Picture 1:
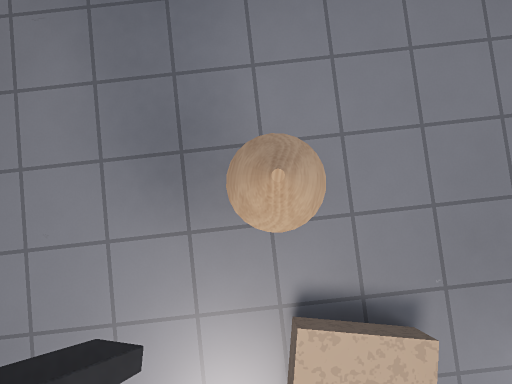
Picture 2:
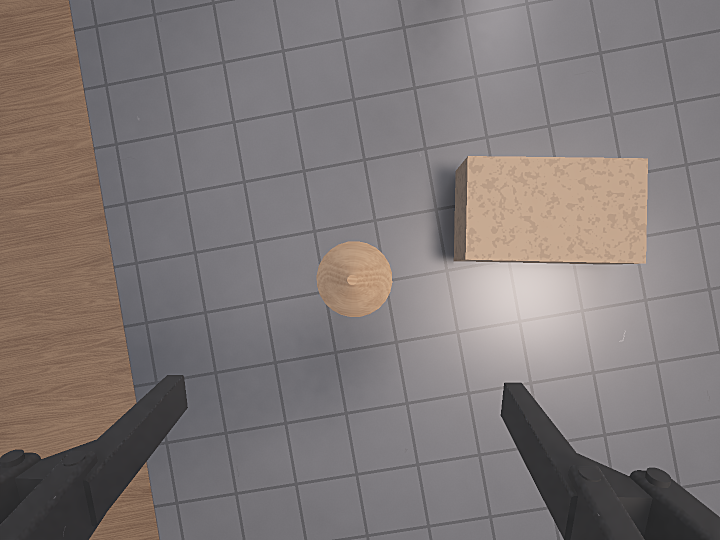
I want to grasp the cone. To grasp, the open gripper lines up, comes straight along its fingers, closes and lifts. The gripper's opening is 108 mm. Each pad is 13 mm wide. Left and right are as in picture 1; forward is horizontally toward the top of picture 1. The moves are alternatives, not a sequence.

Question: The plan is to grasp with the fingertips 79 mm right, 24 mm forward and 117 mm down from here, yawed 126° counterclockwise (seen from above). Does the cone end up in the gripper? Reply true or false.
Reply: false

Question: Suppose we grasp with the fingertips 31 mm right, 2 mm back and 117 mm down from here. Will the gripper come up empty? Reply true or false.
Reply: true

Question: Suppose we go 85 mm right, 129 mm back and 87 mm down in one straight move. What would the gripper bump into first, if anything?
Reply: Nothing

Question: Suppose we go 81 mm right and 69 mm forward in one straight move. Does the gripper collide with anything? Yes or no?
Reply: No
